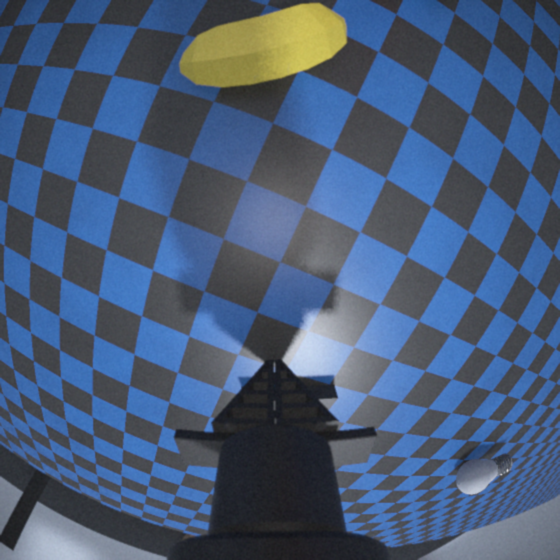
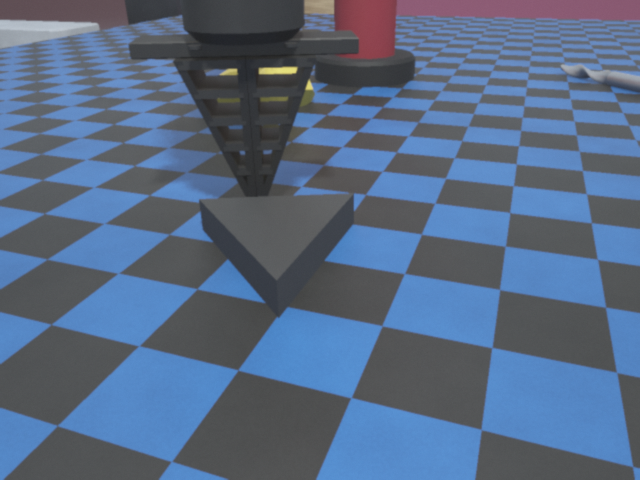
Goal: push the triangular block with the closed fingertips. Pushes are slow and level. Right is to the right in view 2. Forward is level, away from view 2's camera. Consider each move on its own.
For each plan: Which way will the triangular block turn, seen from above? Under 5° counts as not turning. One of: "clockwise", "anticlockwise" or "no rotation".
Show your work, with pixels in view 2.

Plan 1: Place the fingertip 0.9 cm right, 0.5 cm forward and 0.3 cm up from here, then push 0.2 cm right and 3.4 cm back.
Center of mass: (277, 235)
Path: (279, 182) to (279, 214)
Looking along the push, its line passes 0.1 cm left of the center of mass.
That leaves almost no lever to turn it.
Answer: no rotation

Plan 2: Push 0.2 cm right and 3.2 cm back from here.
Center of mass: (277, 235)
Path: (257, 192) to (254, 224)
Looking along the push, its line passes 0.9 cm right of the center of mass.
Pushing on the right turns it counterclockwise.
Answer: anticlockwise

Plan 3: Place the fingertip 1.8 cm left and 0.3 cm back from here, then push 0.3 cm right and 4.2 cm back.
Center of mass: (277, 235)
Path: (214, 195) to (203, 239)
Looking along the push, its line passes 2.7 cm right of the center of mass.
Pushing on the right turns it counterclockwise.
Answer: anticlockwise
